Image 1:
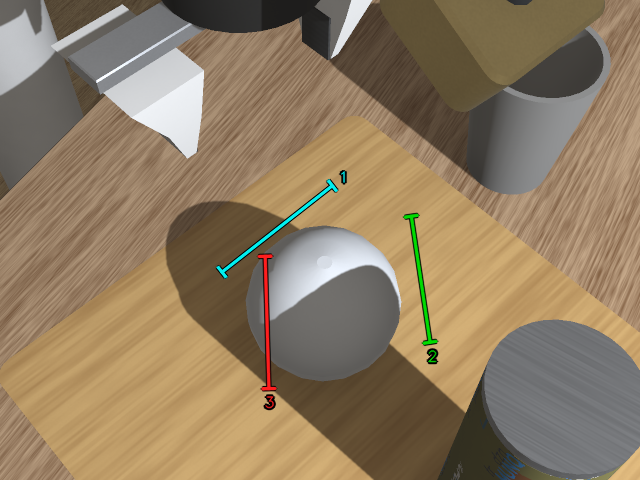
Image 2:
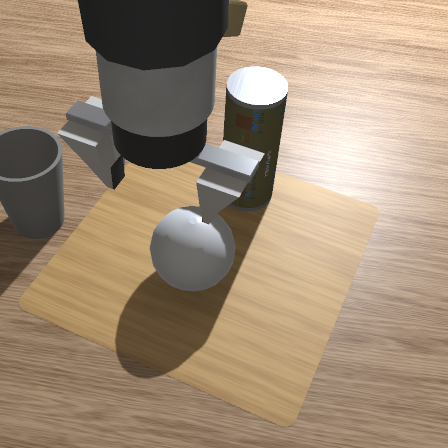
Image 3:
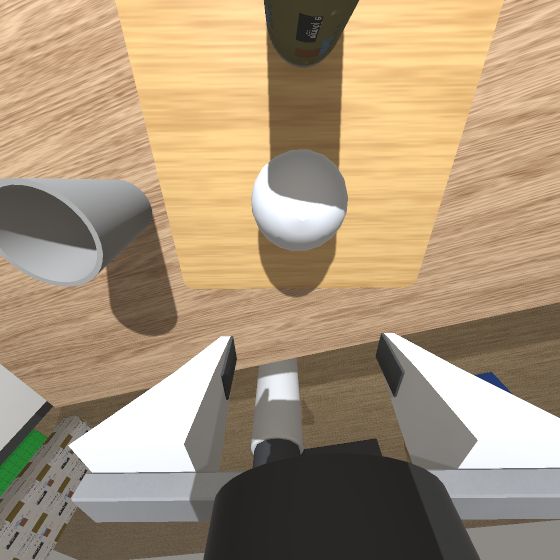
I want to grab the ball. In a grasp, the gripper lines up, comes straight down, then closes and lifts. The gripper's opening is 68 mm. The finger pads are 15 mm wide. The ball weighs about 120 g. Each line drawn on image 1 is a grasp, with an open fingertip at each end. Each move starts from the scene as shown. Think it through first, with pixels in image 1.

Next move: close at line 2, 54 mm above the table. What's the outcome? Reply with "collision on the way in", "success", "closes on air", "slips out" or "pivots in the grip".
Open fingertips: [411, 216] and [430, 342]
Way in: clear.
Between the pads: nothing. They close 5 mm to the side of it.
Answer: closes on air

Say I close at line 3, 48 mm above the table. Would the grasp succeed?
Open fingertips: [265, 256] and [268, 388]
Way in: a finger hits the ball at [279, 242].
Answer: No.
